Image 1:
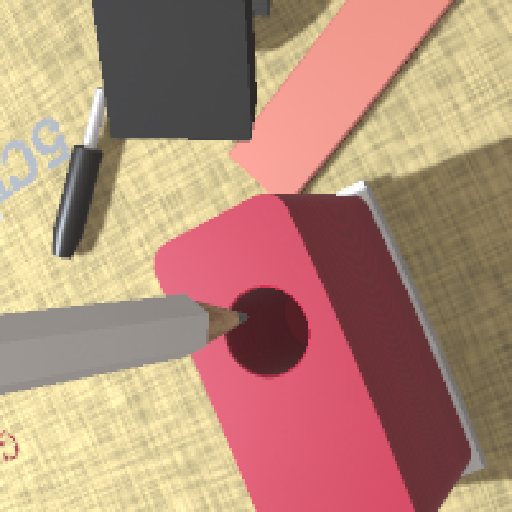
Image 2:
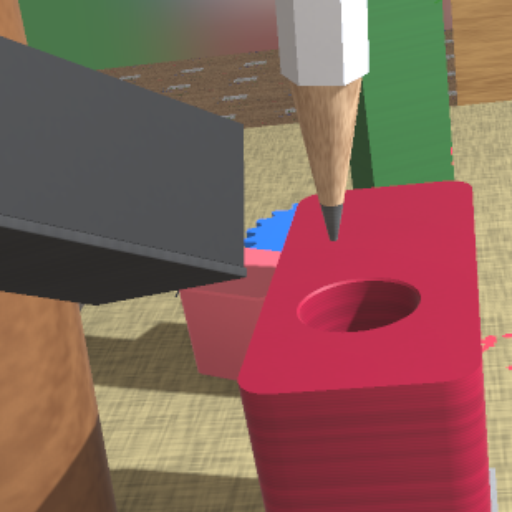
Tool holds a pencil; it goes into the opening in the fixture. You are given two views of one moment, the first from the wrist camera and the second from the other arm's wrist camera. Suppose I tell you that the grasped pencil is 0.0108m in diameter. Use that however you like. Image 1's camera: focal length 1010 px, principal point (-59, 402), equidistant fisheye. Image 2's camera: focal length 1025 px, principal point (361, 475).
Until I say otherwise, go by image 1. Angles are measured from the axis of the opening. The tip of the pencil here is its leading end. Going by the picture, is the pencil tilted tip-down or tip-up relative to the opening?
tip-down
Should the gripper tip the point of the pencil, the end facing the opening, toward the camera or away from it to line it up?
Away from it
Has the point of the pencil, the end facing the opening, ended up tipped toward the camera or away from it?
Toward the camera
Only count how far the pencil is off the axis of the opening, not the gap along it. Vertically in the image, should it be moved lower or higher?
Lower
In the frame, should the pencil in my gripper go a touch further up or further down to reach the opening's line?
down
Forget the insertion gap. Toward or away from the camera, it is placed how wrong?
Too much toward the camera
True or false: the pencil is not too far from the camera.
True
